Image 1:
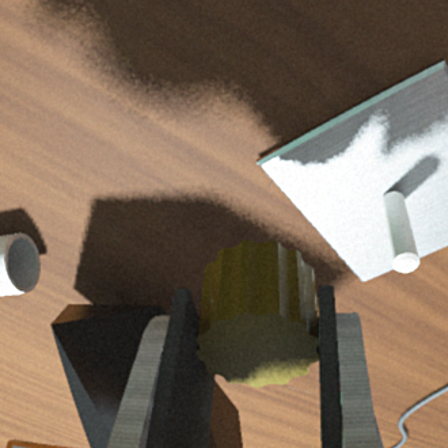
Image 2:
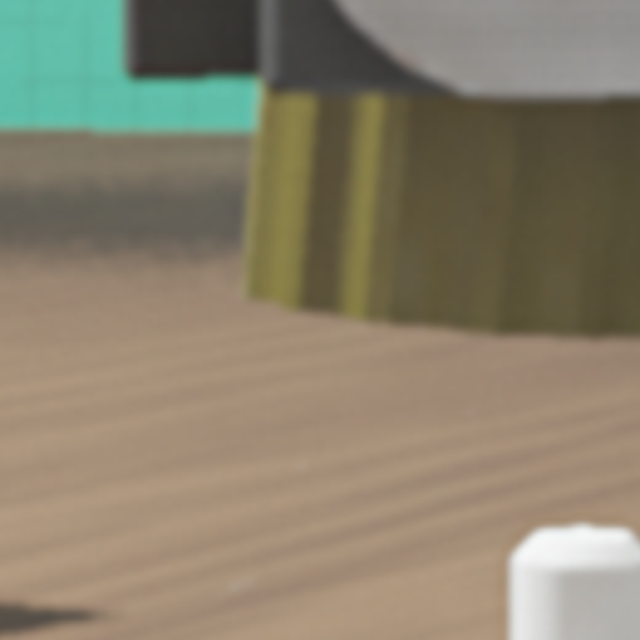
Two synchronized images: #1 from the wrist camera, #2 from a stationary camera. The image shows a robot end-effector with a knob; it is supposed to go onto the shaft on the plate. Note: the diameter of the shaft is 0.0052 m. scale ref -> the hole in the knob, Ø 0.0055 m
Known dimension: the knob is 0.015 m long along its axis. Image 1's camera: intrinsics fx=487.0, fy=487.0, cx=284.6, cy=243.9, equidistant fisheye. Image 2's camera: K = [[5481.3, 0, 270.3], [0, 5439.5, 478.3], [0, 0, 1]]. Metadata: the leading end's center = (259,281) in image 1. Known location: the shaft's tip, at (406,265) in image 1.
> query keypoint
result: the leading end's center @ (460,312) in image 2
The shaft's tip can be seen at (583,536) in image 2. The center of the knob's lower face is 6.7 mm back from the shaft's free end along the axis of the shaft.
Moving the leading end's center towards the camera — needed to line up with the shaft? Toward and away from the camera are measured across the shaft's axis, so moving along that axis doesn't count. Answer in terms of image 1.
No

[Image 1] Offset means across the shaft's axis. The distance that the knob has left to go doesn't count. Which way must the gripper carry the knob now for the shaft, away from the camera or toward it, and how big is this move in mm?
Away from the camera, 6.4 mm.

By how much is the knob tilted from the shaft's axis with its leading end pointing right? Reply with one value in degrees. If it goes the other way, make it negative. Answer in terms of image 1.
-3

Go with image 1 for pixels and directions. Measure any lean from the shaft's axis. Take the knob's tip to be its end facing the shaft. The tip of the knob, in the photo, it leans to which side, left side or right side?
left

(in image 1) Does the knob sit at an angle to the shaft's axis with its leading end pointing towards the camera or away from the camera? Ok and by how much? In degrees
Away, 4 degrees

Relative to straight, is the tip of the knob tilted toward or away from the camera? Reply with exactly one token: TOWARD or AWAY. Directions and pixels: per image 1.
AWAY

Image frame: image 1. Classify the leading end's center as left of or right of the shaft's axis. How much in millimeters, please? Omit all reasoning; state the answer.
Left, 26.7 mm

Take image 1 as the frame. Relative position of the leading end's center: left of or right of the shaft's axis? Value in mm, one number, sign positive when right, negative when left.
-26.7
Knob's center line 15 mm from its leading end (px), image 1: (258,352)
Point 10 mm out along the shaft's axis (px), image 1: (415,308)
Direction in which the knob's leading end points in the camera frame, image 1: [-0.03, -0.65, 0.76]
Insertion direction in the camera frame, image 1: [0.02, -0.71, 0.70]
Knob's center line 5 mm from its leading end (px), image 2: (470,198)
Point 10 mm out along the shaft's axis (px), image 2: (585,277)
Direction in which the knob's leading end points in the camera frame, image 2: [-0.08, 0.99, 0.12]
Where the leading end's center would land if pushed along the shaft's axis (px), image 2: (460,467)
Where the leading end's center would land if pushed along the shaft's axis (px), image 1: (261,253)
